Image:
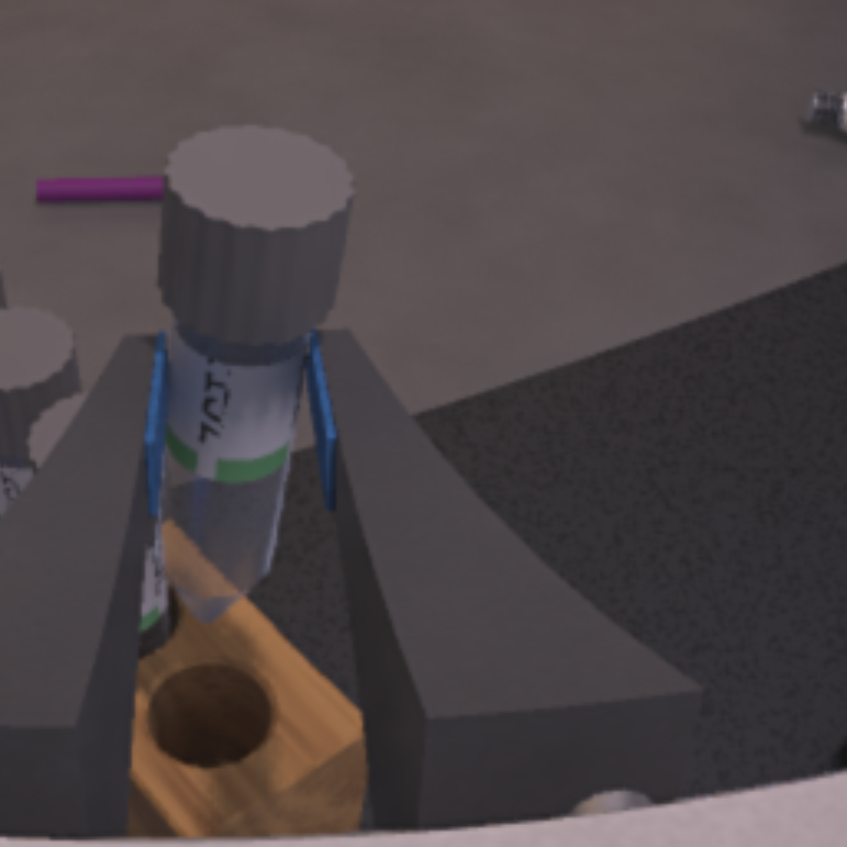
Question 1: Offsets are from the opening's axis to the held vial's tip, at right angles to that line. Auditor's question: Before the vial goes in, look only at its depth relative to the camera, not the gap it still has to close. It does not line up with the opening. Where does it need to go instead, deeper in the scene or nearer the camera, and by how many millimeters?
Nearer the camera, 3.9 mm
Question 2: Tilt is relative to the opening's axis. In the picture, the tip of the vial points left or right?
left
